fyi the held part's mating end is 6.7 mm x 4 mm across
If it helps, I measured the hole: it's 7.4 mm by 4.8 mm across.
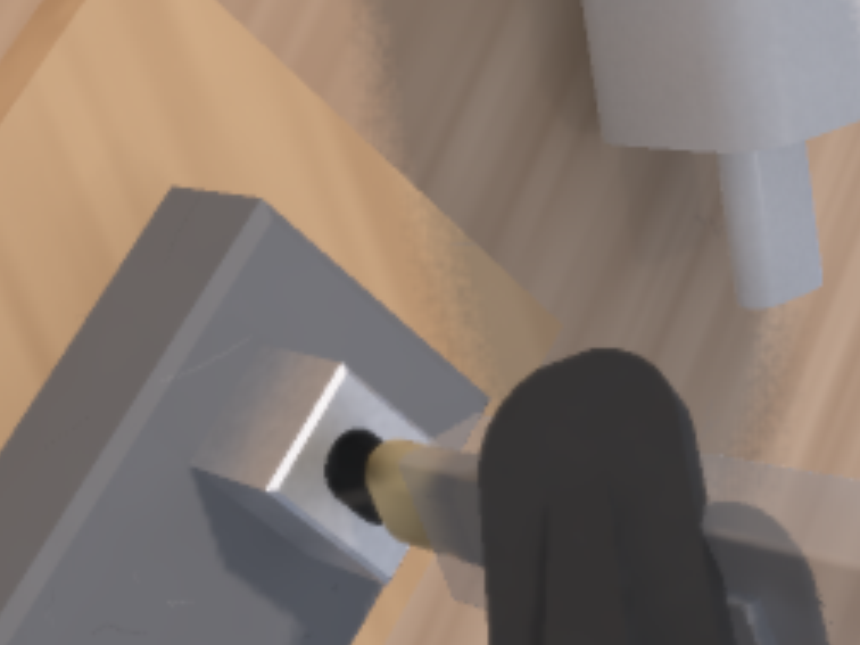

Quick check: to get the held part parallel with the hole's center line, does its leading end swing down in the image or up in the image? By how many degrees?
1 deg up
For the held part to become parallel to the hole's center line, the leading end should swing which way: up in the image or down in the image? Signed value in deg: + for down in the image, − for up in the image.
-1
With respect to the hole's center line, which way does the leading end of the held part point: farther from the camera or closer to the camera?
Farther
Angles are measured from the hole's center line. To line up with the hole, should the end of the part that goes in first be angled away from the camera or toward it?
toward
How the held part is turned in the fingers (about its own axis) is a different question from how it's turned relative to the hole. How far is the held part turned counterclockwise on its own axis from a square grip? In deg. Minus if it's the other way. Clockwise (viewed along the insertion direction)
-28
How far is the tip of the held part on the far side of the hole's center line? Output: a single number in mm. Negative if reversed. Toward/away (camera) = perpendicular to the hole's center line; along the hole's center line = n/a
0
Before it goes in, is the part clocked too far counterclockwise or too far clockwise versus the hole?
clockwise
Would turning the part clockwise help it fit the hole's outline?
No.
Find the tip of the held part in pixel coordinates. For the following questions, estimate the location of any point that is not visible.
[400, 490]
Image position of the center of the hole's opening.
[369, 476]
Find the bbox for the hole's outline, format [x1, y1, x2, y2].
[324, 428, 412, 524]
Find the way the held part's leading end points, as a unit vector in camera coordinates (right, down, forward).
[-0.45, 0.02, 0.89]
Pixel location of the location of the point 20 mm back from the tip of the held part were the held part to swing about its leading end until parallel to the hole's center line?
[629, 560]
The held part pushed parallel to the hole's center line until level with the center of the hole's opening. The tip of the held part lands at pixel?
[370, 481]
